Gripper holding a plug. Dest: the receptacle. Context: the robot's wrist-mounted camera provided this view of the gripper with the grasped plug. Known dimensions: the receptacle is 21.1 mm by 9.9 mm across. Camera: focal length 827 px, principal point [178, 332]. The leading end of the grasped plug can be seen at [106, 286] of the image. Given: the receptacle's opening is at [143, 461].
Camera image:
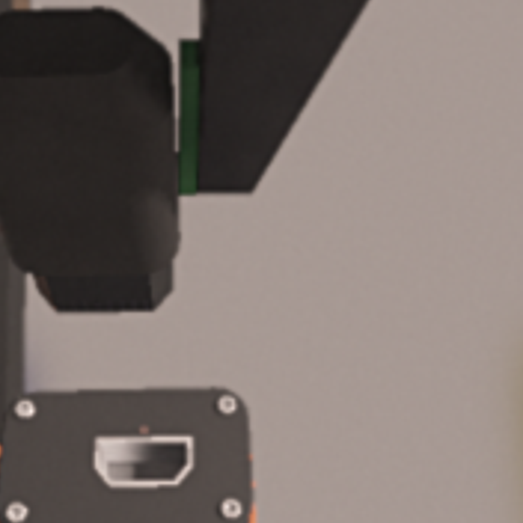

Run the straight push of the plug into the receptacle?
Yes. It's lined up and straight, so push it straight in.
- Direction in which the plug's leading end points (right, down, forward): [0.03, 0.47, 0.88]
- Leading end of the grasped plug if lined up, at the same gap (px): [106, 286]
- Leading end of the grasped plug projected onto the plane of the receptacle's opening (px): [143, 460]
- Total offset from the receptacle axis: 0 mm
